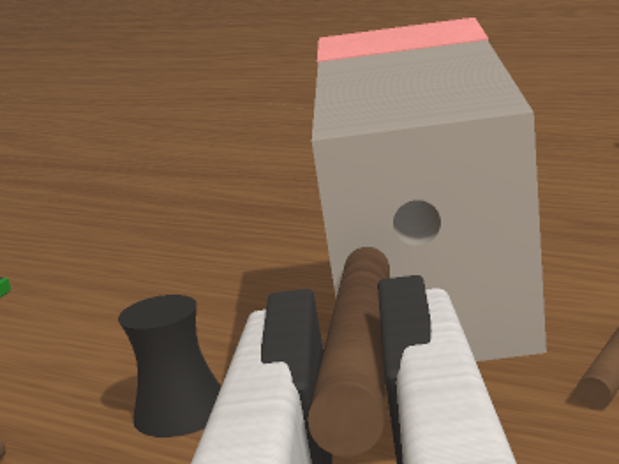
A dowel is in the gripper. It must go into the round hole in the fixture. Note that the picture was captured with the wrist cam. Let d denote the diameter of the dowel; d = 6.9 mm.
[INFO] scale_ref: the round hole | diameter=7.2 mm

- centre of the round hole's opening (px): (416, 223)
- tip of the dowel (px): (367, 269)
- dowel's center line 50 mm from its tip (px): (353, 366)
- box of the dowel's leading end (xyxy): [344, 246, 389, 291]
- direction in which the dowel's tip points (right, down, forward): [0.02, -0.30, 0.95]
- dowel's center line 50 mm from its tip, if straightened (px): (377, 444)

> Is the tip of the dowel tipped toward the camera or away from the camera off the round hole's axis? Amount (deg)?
away, 11°

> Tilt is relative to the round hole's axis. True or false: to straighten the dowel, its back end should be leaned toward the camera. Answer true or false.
false

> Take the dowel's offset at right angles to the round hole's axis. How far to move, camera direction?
6 mm toward the camera.

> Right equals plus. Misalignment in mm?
-8 mm

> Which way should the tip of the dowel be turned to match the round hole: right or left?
Left

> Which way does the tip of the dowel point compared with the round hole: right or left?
Right
